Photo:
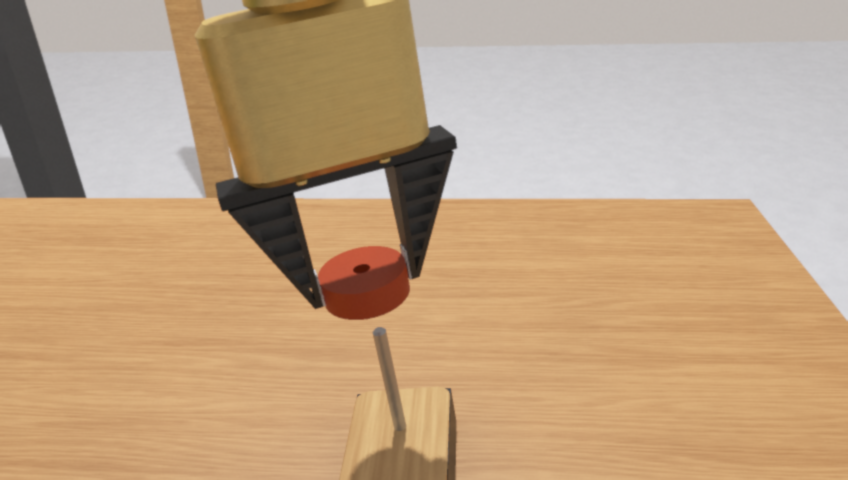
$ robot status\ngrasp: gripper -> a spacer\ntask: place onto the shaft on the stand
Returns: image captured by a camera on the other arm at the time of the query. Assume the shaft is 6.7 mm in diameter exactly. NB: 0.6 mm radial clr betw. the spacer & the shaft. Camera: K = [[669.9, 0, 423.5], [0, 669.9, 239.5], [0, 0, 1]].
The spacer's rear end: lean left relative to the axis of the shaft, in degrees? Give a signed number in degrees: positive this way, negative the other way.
0

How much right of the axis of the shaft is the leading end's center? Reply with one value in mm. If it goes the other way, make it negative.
-1.6

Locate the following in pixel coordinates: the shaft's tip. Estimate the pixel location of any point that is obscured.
(378, 329)

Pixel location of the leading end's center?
(367, 294)

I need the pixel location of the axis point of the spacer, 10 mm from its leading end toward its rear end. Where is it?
(363, 276)

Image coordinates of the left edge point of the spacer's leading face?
(324, 304)

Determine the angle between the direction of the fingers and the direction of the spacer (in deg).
1°

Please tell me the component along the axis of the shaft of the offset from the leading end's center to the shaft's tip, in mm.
20.2 mm

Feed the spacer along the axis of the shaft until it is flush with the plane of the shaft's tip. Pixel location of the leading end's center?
(375, 329)

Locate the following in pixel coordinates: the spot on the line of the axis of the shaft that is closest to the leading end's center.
(370, 294)
